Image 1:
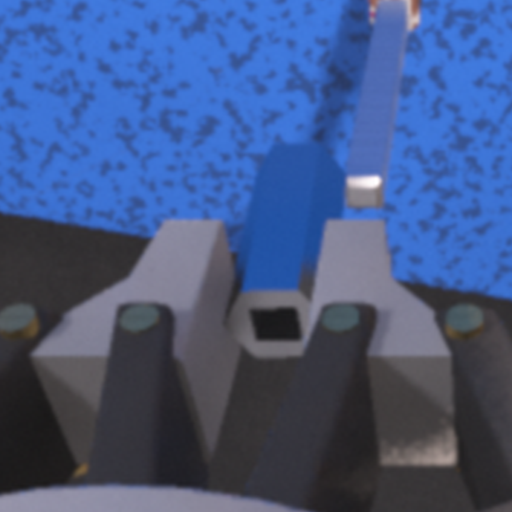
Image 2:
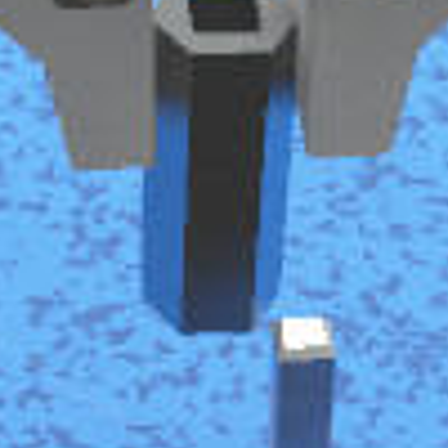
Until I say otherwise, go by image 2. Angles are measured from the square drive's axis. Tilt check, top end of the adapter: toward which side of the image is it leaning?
Right

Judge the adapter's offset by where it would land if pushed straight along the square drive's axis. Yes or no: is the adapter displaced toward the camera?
No

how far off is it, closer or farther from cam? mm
farther, 4.4 mm

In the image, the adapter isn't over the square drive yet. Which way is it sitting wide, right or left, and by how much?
Left, 10.0 mm
